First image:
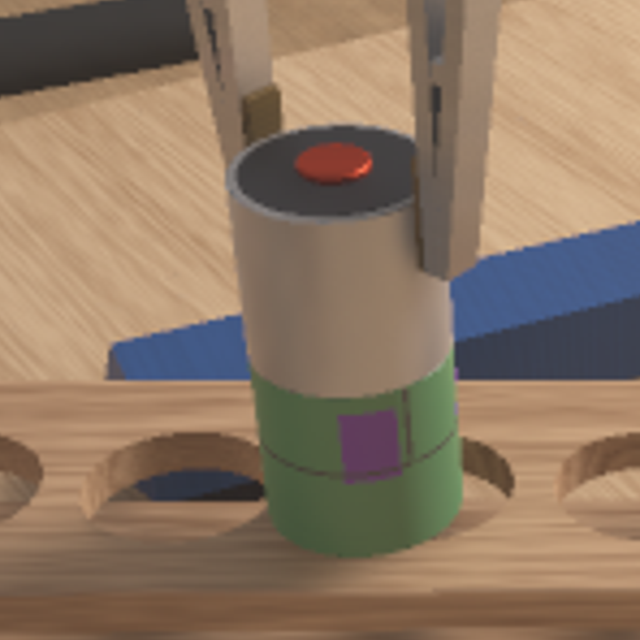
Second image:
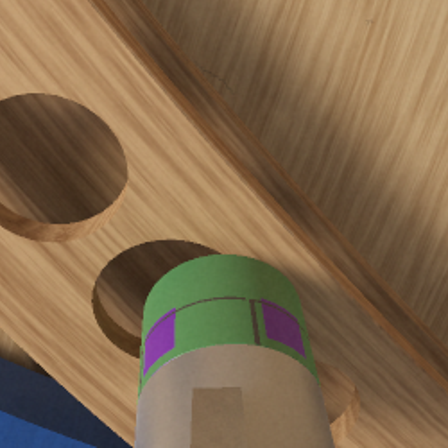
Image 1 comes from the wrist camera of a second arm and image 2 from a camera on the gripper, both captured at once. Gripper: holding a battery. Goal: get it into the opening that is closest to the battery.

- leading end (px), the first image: (366, 500)
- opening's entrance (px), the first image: (417, 484)
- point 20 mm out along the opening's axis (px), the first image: (409, 361)
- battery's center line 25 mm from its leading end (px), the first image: (351, 343)
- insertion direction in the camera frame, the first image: [-0.05, 0.83, 0.56]
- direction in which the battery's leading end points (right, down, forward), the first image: [-0.04, 0.82, 0.58]
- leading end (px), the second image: (222, 317)
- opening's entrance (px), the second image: (172, 305)
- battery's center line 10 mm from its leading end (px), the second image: (225, 352)
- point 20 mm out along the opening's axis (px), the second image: (168, 378)
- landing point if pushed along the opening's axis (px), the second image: (222, 313)
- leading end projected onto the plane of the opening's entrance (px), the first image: (367, 508)
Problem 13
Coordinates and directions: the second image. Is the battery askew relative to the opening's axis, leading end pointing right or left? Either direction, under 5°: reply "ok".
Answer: ok
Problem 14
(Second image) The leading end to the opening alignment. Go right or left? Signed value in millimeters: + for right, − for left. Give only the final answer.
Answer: -8.3
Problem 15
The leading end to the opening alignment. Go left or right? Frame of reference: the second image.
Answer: left
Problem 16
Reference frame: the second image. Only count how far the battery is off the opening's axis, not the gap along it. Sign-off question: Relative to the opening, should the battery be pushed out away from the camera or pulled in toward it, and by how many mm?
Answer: In toward the camera, 1.5 mm
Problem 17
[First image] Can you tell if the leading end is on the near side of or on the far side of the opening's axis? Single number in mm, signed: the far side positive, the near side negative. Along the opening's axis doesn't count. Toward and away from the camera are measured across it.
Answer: -4.7
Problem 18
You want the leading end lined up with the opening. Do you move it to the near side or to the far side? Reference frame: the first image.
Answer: far side
